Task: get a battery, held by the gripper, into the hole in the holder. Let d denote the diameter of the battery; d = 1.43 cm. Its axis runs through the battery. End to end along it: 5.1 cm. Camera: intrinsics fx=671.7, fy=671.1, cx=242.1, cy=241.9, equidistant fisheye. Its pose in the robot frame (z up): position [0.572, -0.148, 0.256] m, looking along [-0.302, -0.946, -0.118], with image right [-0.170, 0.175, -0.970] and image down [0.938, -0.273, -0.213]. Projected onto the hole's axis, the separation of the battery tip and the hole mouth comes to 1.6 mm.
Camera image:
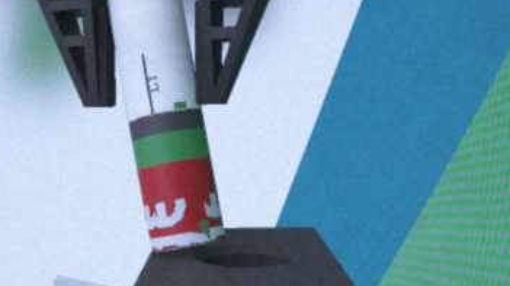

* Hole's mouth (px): (245, 255)
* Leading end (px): (189, 244)
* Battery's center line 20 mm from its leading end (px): (169, 141)
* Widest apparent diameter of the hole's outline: 90 px
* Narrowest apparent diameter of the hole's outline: 19 px
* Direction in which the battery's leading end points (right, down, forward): [0.18, 0.98, 0.07]
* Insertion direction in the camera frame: [0.01, 0.98, 0.20]
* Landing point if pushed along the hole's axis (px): (189, 252)
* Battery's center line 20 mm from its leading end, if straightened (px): (187, 139)
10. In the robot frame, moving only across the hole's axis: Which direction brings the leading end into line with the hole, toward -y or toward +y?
+y
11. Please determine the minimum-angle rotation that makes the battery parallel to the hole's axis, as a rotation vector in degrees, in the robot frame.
[-6, -8, -8]
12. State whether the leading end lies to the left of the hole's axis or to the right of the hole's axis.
Left
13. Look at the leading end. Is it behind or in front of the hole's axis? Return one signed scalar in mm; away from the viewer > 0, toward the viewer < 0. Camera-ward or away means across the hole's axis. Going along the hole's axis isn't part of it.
2.8
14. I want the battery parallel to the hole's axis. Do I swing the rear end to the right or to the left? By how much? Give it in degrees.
10° right
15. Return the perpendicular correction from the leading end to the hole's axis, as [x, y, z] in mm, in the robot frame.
[-0.7, 4.0, -10.3]
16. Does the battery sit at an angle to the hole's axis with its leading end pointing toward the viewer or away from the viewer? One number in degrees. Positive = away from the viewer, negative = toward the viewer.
-8
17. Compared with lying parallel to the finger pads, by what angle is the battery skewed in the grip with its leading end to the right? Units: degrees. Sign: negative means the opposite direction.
11
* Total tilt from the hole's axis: 13°
